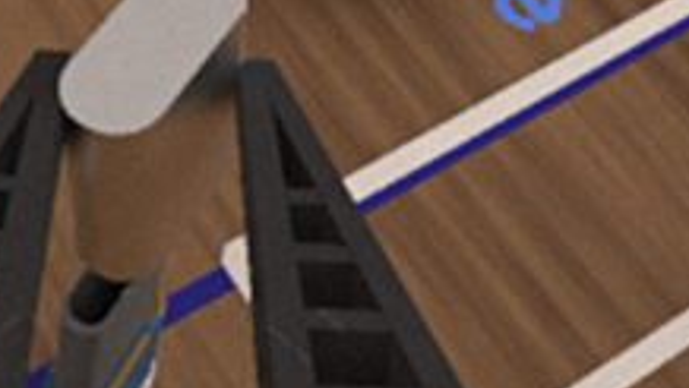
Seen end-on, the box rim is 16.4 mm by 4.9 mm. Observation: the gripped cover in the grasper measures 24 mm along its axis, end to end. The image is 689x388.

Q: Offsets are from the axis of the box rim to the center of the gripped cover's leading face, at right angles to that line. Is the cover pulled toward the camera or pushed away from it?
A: pushed
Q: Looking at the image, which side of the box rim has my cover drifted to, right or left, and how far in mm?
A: Right, 3 mm
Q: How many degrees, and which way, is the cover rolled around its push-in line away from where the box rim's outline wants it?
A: 3° clockwise.
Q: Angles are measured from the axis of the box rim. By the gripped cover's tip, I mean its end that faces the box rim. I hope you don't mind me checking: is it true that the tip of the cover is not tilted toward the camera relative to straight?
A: No
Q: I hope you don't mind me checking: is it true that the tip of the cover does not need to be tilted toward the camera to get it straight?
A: Yes
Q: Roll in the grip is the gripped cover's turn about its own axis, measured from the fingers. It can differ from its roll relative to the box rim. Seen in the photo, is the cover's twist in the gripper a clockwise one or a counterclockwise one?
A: It's a clockwise twist.
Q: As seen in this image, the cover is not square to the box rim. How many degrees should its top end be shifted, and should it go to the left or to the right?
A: 6 degrees, to the right
